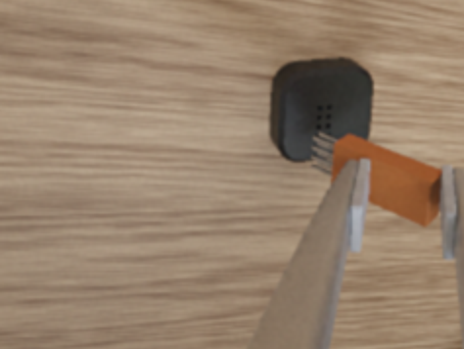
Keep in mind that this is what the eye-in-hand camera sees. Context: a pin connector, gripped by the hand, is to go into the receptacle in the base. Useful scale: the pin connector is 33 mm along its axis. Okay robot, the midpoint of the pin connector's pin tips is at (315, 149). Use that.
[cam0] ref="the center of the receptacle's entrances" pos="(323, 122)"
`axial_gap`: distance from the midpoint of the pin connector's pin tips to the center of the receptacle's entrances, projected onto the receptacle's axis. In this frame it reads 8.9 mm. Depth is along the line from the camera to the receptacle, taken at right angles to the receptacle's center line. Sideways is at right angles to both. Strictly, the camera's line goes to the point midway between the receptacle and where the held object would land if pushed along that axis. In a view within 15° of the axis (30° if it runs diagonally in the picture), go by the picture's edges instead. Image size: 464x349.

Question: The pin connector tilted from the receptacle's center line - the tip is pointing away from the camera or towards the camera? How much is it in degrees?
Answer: 25° towards

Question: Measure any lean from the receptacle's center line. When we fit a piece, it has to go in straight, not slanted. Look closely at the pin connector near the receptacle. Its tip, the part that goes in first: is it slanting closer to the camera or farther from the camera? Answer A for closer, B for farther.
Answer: A

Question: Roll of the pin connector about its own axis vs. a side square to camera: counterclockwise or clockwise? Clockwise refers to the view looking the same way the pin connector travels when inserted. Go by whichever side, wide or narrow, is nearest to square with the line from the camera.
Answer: counterclockwise

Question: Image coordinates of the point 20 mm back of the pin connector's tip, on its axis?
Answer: (386, 178)

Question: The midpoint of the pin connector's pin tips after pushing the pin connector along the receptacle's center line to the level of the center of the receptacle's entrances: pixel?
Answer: (303, 134)

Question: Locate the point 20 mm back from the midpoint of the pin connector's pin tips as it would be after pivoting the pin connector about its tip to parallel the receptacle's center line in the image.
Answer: (348, 188)

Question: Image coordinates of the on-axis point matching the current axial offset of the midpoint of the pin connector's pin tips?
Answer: (337, 136)
